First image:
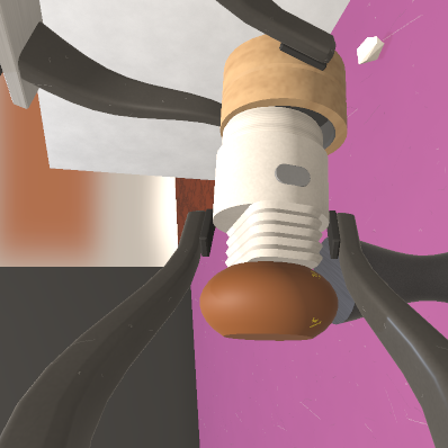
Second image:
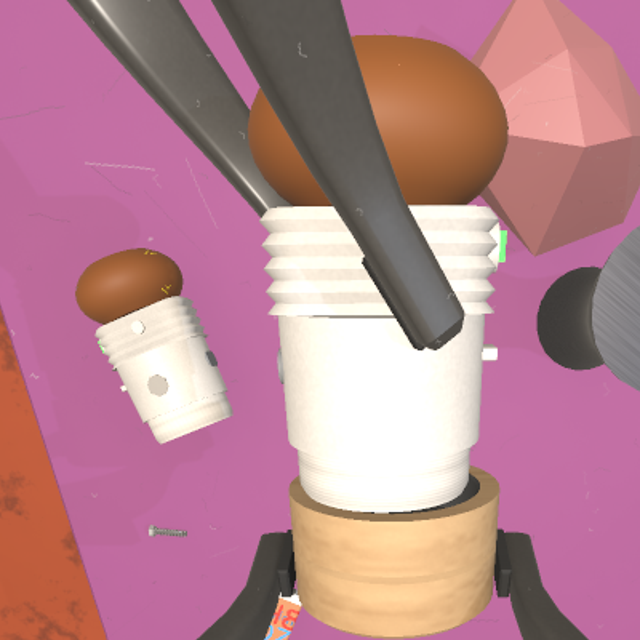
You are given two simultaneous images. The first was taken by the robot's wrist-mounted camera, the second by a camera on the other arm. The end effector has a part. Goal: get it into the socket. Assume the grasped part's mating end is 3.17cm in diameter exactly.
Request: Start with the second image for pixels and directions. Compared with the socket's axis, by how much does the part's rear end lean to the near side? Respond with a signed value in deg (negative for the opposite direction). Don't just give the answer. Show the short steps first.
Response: If it were straight, the part would be seen about 72° from end-on
It's seen about 72° from end-on
Its rear end leans 72 - 72 = 0°
So: 0
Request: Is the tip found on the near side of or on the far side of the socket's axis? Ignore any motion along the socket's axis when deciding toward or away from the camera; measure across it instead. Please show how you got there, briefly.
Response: The second image: tip at [384, 484], socket at [394, 483]
The first image: tip at [272, 133], socket at [283, 135]
Let g be the gap along the axis, d the offset away from the second image's camera, and s the offset to the right in the second image
s ≈ -1.8 mm
In the second image it looks -0.2 mm out along the axis: 0.95 g + 0.31 d = -0.2
In the first image it looks -3.4 mm across the axis (right is positive): 0.94 d - 0.34 s = -3.4
Solving: g = 1.2 mm, d = -4.3 mm
So: near side
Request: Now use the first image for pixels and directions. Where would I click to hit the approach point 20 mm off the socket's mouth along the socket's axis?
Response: [282, 192]
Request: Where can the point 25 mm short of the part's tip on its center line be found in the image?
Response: [271, 207]
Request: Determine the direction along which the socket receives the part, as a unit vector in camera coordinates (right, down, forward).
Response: [0.02, -0.96, 0.29]
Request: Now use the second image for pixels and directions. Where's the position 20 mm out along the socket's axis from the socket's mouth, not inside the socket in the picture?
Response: [393, 378]
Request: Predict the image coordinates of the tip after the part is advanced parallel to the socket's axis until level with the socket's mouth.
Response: [384, 490]
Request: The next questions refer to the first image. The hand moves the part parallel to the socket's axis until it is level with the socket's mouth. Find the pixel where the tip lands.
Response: [272, 130]
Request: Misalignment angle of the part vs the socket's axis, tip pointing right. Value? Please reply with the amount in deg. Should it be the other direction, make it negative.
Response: 0
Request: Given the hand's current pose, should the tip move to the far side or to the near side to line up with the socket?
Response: far side
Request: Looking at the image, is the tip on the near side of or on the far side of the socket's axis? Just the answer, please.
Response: near side
